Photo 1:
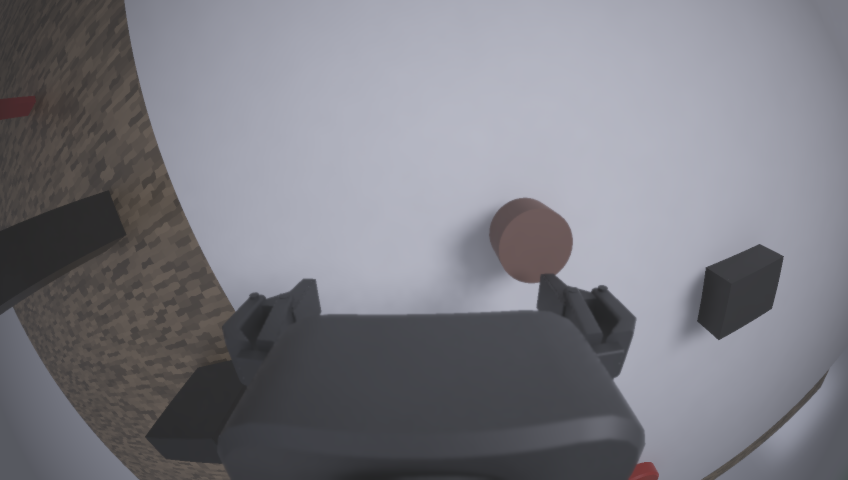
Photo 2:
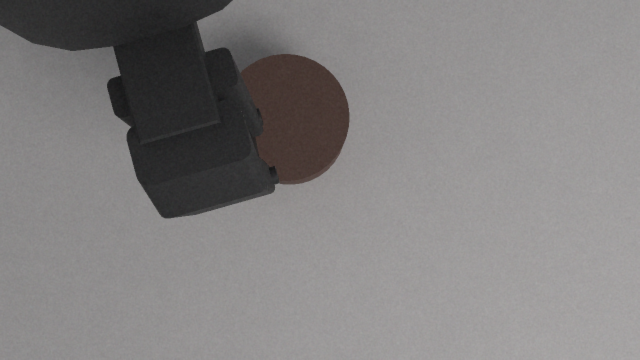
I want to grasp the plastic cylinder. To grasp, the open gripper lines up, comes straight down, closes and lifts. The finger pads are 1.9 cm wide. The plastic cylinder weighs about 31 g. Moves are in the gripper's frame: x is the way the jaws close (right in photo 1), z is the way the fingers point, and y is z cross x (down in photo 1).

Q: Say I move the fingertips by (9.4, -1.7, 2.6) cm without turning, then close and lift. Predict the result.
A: A finger hits the plastic cylinder on the way in.

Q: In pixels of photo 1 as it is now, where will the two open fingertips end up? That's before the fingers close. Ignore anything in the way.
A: (502, 242) and (660, 238)

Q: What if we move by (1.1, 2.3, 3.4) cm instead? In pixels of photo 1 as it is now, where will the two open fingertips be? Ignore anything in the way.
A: (357, 302) and (533, 297)

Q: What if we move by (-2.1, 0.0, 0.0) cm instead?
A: (280, 293) and (496, 292)
